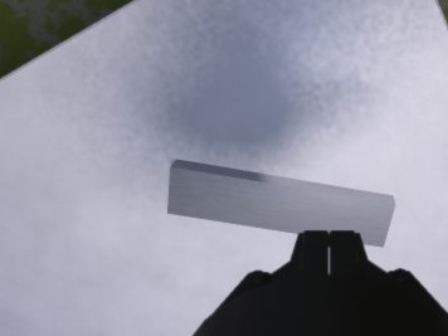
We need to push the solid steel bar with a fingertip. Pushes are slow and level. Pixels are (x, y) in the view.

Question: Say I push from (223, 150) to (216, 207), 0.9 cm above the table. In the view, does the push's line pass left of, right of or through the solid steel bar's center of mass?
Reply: Left of it

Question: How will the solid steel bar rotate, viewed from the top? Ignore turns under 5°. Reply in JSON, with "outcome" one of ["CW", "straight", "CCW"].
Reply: {"outcome": "CCW"}
